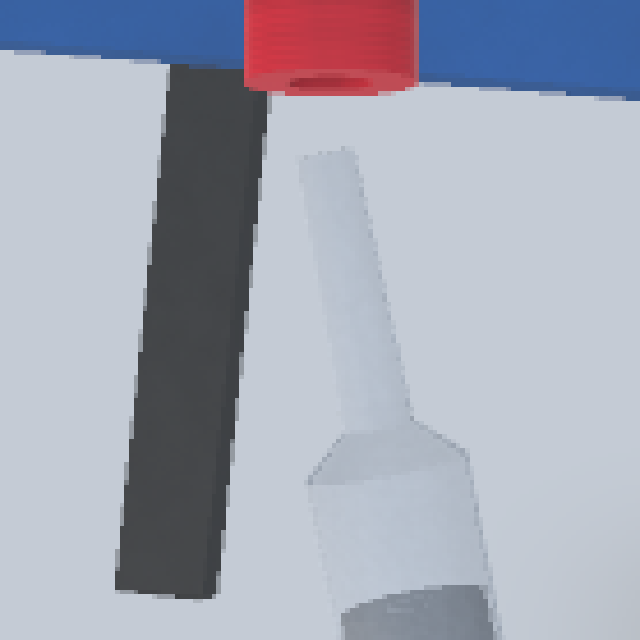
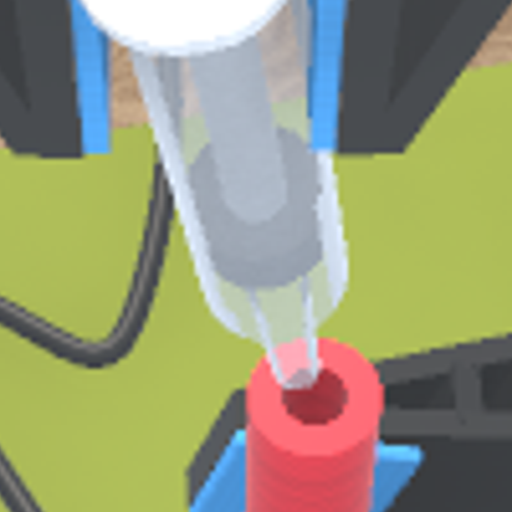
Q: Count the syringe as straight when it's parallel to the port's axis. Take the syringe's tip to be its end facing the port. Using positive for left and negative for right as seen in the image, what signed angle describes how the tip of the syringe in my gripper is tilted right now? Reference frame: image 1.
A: 11°
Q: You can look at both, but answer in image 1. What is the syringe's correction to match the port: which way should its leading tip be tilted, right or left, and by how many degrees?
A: Right, 11 degrees
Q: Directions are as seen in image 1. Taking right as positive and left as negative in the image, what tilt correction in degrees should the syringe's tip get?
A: 11°
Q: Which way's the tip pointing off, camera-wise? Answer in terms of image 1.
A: Toward the camera.
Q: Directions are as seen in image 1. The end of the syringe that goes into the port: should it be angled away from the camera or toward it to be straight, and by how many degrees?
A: Away from the camera, 7°
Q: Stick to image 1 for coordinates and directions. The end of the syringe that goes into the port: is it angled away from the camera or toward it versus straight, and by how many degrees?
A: Toward the camera, 7°
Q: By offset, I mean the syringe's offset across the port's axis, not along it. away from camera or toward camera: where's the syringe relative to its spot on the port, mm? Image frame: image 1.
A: away from camera, 1.8 mm
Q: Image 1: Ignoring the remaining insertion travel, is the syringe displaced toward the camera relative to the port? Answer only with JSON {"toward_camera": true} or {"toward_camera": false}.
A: {"toward_camera": false}
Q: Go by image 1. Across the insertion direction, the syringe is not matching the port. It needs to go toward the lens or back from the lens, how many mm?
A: Toward the lens, 1.8 mm.
